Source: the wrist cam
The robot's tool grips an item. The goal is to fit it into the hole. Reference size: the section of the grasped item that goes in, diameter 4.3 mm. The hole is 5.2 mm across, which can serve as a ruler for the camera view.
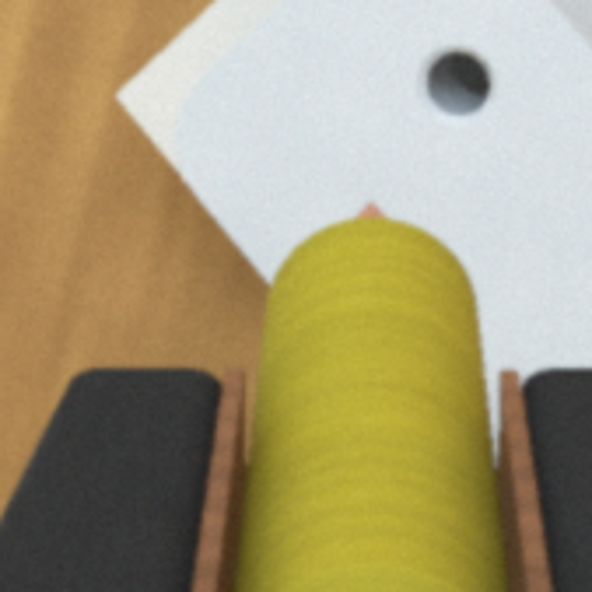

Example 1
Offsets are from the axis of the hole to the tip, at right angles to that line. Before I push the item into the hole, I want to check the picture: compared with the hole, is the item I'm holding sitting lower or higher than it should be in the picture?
lower
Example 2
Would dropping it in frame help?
No
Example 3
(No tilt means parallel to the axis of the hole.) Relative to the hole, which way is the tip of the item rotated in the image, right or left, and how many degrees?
Left, 15 degrees
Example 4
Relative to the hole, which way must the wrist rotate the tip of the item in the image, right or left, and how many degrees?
Right, 15 degrees
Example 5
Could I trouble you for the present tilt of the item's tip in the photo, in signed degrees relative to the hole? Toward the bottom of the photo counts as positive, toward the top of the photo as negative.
-9°
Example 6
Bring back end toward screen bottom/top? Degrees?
Toward screen top, 9°
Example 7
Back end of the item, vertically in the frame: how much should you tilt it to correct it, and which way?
9°, up
